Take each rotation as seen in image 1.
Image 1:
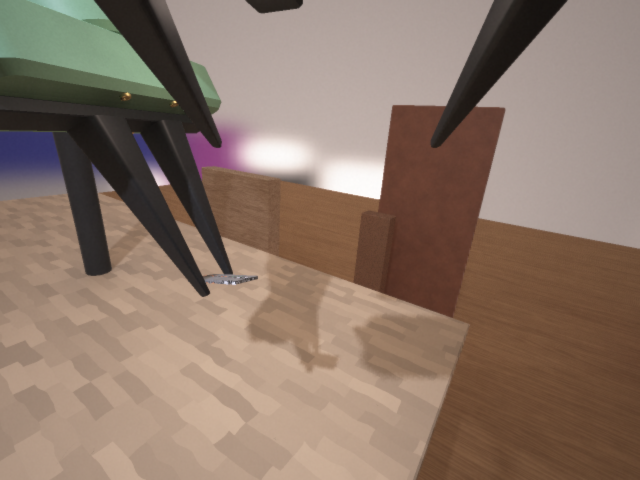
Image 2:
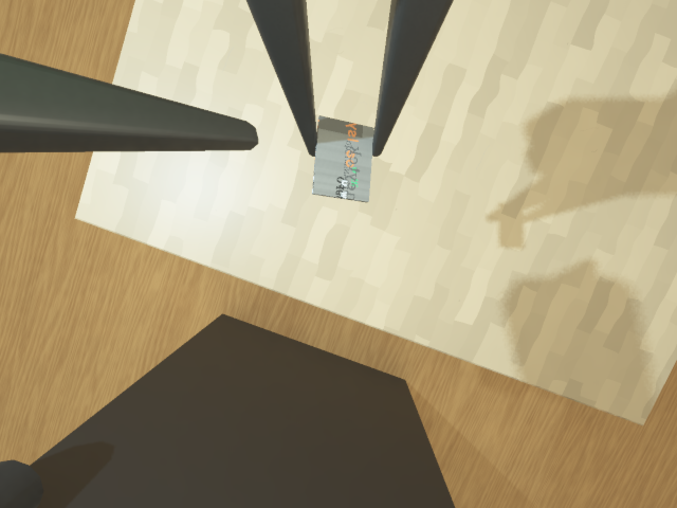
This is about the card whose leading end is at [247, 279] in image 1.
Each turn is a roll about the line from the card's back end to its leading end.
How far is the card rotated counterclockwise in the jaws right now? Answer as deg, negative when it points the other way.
-18
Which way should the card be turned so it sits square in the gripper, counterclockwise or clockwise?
Counterclockwise
